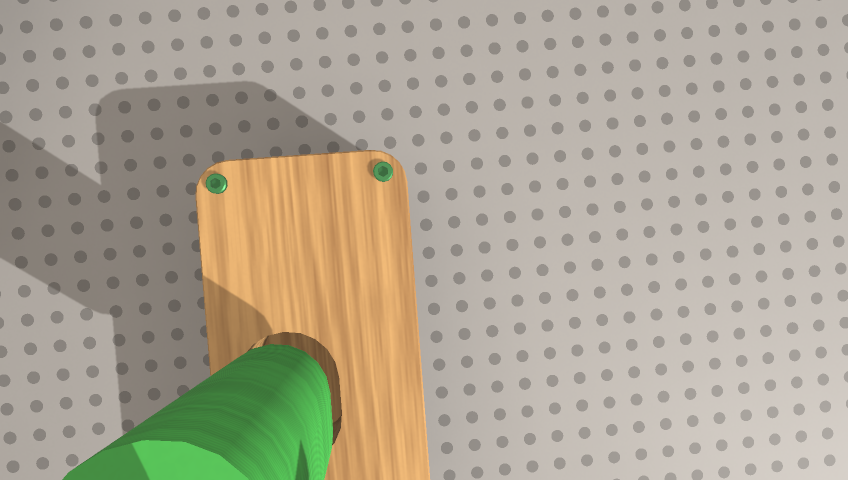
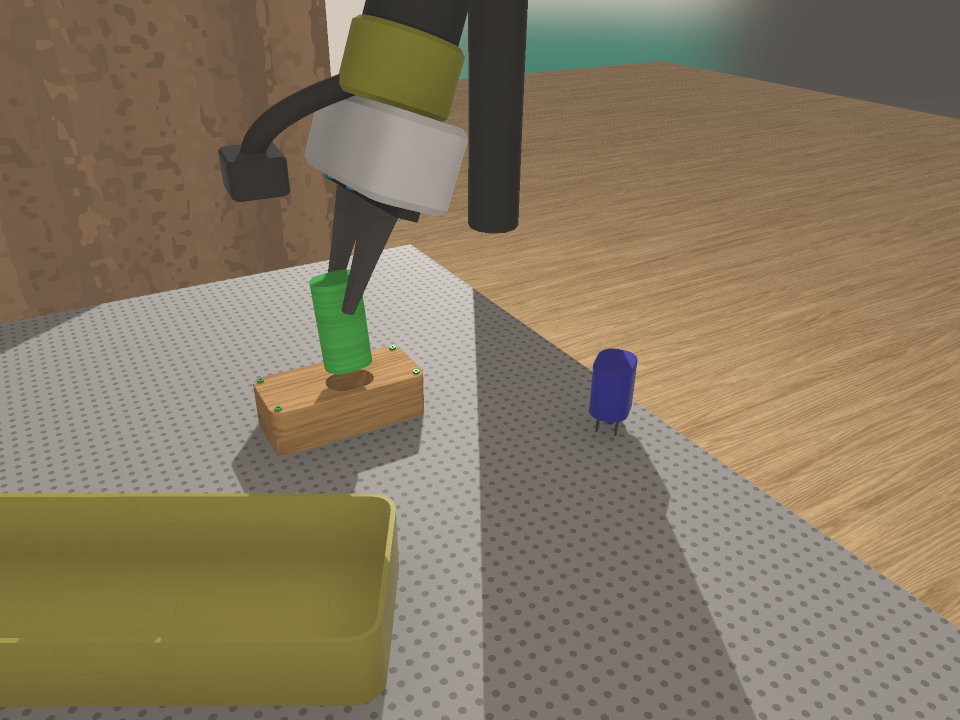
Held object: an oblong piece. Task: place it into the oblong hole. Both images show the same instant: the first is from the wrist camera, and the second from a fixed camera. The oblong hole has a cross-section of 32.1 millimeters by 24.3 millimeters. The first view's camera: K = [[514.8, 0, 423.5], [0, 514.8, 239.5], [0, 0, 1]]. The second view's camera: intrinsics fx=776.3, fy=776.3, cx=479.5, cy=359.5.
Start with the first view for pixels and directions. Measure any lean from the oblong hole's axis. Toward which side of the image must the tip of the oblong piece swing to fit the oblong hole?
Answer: Right
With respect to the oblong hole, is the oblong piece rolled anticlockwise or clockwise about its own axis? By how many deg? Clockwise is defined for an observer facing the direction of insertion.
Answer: 0°
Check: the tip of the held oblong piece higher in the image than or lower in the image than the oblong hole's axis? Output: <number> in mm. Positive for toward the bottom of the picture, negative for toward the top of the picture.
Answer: 0.0
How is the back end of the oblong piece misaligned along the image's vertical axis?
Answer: Tilted up
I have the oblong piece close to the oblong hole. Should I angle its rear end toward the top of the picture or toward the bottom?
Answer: Bottom
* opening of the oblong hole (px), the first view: [289, 399]
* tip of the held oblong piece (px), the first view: [275, 418]
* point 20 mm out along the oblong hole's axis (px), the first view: [266, 432]
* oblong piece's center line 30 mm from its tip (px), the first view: [237, 476]
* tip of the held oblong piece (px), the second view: [348, 363]
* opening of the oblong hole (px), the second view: [349, 379]
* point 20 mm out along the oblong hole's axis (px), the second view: [347, 353]
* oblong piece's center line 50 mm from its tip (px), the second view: [337, 293]
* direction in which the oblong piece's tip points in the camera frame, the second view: [0.06, 0.88, 0.47]
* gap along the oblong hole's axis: 12.3 mm
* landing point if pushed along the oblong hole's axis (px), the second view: [349, 379]
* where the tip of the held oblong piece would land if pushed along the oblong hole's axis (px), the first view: [288, 399]
